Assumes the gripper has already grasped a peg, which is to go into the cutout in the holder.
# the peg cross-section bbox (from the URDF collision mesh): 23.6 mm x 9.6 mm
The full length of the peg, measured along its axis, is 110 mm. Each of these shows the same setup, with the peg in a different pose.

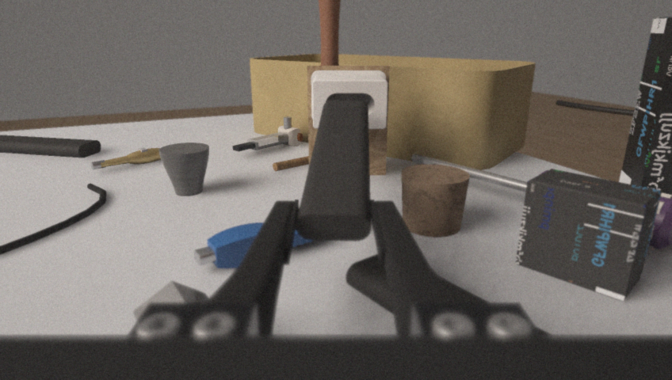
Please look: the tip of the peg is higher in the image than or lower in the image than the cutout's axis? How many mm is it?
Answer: lower, 1 mm
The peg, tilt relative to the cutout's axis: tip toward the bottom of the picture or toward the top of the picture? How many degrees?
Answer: up, 10°
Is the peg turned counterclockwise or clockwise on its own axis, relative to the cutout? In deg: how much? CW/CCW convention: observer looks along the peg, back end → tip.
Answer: 0°

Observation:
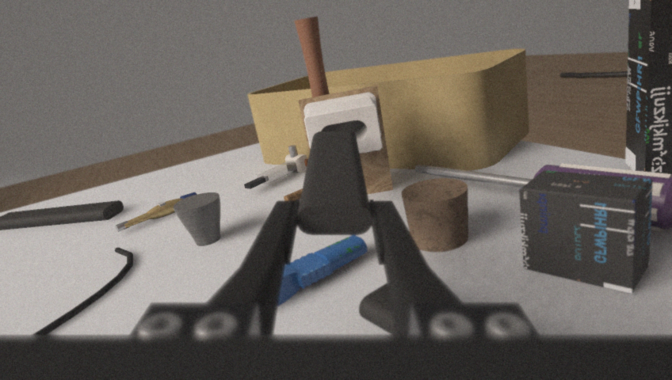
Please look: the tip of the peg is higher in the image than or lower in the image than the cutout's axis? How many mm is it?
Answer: lower, 2 mm
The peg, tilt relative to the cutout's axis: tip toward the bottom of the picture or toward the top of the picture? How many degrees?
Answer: 0°
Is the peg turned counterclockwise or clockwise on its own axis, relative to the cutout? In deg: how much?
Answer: clockwise, 11°

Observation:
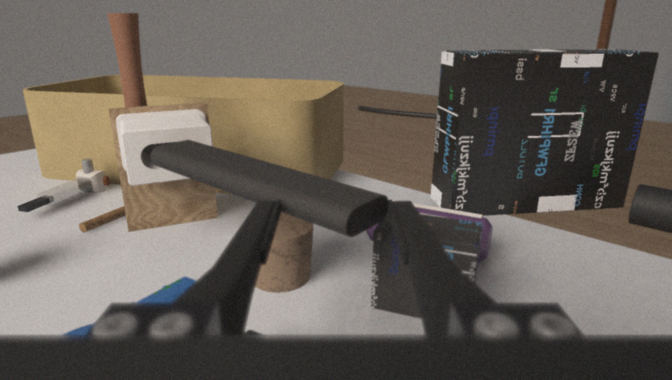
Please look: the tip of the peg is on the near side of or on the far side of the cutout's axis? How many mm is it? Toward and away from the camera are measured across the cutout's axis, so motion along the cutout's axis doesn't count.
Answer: near side, 2 mm
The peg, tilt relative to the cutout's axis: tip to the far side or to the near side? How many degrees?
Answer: near side, 8°
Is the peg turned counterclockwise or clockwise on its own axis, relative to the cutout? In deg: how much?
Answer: 0°

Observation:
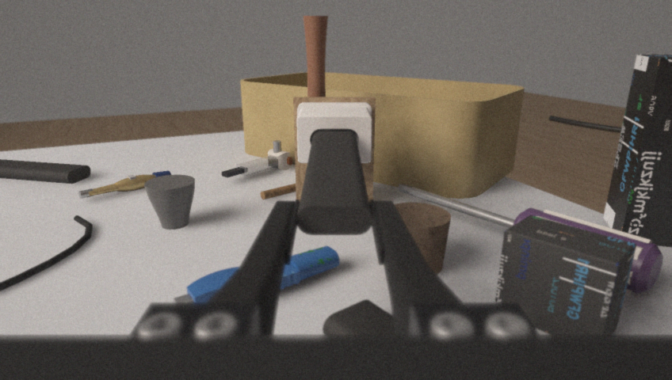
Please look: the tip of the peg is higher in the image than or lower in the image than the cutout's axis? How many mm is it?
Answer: 0 mm
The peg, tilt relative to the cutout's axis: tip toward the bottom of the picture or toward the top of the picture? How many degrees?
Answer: 0°
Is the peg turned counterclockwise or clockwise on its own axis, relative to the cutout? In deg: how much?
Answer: 0°

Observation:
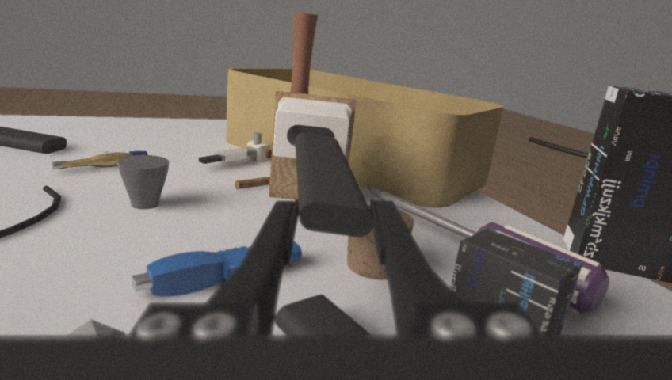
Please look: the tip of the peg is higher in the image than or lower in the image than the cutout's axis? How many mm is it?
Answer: lower, 2 mm
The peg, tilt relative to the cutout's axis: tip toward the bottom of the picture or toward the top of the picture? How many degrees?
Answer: down, 1°
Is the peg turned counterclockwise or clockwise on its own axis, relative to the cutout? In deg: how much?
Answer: clockwise, 5°

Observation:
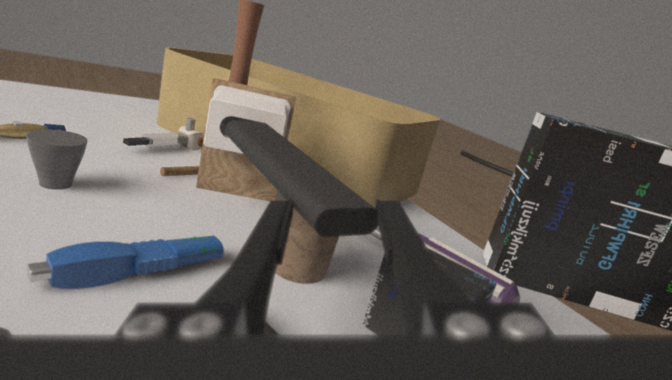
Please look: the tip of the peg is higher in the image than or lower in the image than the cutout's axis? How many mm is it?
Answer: higher, 2 mm
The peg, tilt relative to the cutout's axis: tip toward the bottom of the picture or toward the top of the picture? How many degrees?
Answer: up, 4°
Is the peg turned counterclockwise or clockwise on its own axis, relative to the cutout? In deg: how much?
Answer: counterclockwise, 4°

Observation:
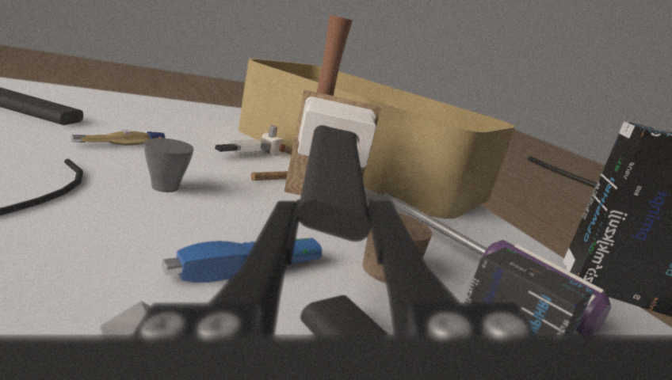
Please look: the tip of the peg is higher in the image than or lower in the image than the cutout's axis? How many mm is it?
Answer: higher, 3 mm
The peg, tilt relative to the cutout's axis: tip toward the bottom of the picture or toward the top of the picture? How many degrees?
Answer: 0°
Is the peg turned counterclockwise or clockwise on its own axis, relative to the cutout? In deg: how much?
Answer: clockwise, 6°

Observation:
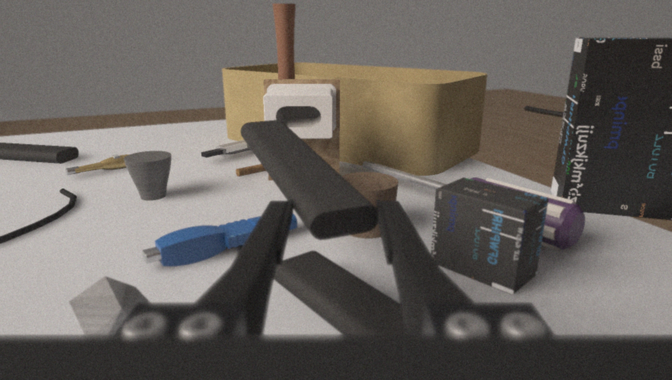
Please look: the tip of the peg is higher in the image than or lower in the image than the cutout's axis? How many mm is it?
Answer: lower, 1 mm
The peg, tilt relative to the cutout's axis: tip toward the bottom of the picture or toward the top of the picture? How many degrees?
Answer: up, 4°
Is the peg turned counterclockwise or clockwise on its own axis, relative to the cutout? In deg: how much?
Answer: 0°
